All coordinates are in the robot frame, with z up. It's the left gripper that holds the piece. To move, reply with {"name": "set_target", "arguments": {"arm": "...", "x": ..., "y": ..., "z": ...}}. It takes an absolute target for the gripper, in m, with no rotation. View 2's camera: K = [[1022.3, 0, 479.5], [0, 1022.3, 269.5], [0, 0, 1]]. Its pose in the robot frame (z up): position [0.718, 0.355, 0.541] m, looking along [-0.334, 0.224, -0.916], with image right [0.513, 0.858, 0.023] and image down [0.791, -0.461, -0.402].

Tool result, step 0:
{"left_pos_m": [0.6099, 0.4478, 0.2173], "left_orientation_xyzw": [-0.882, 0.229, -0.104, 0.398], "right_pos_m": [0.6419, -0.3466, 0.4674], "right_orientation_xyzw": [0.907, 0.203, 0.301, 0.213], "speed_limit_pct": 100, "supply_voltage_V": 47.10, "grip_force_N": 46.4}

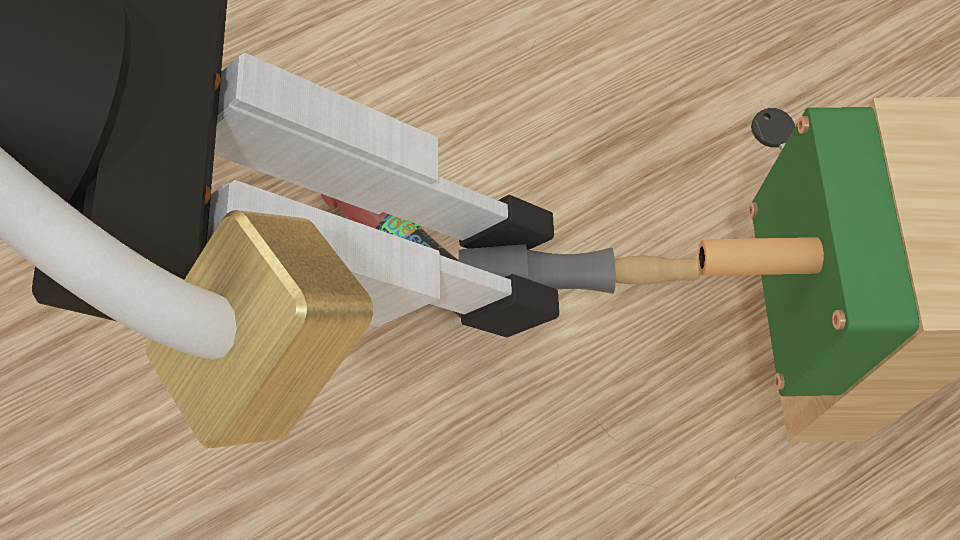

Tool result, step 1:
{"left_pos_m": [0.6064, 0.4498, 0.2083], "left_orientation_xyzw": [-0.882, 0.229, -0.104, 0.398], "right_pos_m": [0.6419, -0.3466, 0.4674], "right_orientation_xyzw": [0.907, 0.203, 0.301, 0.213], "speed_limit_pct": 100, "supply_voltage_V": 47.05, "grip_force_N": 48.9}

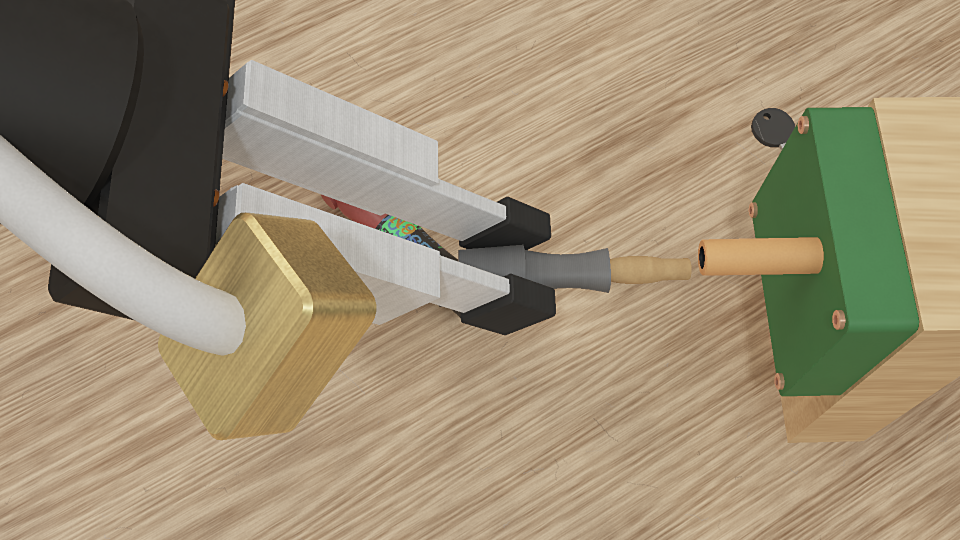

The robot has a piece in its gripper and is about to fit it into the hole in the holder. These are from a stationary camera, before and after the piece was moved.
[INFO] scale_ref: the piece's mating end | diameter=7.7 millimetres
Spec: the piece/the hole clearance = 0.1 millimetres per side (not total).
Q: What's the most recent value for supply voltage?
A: 47.05 V

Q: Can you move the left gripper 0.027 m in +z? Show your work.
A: Now at [0.6064, 0.4498, 0.2083]
Move by [0.0000, 0.0000, 0.0270]
x: 0.6064 + 0.0000 = 0.6064
y: 0.4498 + 0.0000 = 0.4498
z: 0.2083 + 0.0270 = 0.2353
So: {"name": "set_target", "arguments": {"arm": "left", "x": 0.6064, "y": 0.4498, "z": 0.2353}}
